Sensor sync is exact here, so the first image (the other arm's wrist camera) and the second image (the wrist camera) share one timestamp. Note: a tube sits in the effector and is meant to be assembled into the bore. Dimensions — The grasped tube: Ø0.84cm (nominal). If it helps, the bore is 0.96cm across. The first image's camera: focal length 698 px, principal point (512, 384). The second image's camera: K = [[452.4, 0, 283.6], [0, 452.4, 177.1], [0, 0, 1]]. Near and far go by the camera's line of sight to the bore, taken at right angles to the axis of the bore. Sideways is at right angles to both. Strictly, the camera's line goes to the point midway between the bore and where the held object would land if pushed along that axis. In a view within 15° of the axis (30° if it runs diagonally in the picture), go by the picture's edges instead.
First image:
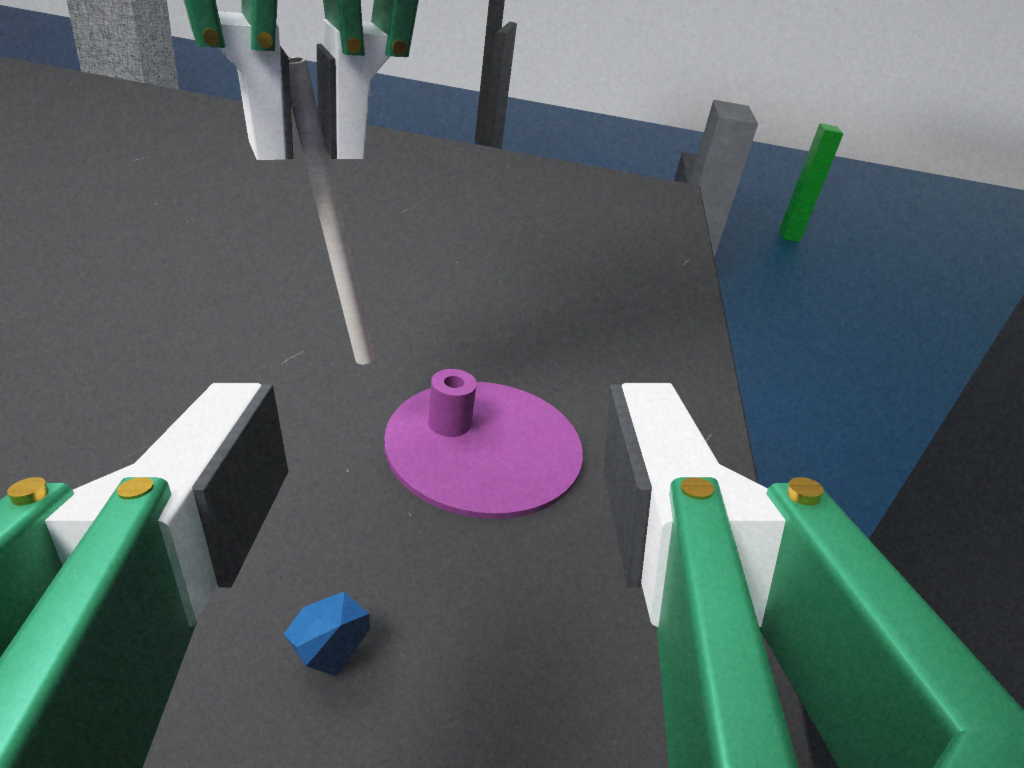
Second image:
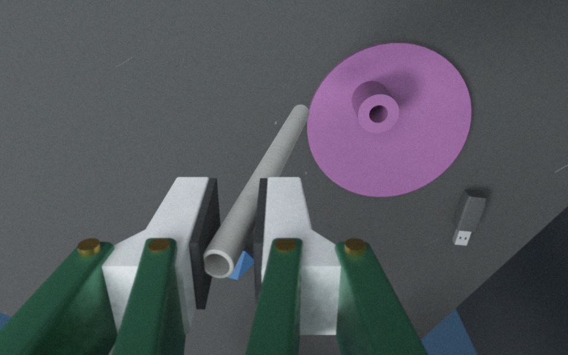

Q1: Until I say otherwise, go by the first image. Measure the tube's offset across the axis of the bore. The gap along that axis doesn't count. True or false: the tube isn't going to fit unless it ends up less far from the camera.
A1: False
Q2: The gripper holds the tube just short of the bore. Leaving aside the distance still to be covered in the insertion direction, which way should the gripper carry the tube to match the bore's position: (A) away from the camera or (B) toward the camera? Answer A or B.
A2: A
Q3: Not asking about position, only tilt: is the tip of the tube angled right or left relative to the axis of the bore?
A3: Right
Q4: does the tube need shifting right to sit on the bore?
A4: yes
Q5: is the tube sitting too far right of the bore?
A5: no
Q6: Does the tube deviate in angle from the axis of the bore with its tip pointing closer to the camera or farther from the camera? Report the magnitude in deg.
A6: Farther, 2°
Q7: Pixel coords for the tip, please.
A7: (365, 358)
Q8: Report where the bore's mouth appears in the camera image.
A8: (454, 381)
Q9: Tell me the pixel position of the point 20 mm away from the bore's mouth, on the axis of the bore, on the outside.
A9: (457, 346)
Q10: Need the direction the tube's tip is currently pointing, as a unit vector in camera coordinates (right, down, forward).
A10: [0.06, 0.78, 0.62]
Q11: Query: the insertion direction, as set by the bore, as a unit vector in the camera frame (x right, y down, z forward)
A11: [-0.13, 0.81, 0.58]
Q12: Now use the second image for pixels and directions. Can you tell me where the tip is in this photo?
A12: (300, 113)
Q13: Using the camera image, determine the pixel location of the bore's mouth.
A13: (378, 114)
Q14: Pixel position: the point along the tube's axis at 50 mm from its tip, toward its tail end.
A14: (279, 152)
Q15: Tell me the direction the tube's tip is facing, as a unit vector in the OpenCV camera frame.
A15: [0.20, -0.43, 0.88]
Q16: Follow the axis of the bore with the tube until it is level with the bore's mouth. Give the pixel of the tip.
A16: (299, 102)
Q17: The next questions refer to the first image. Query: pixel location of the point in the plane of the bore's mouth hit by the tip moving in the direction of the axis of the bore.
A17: (364, 386)
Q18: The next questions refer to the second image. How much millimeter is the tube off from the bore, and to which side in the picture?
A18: 36.1 mm to the left
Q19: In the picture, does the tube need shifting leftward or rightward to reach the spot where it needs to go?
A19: It needs shifting rightward.
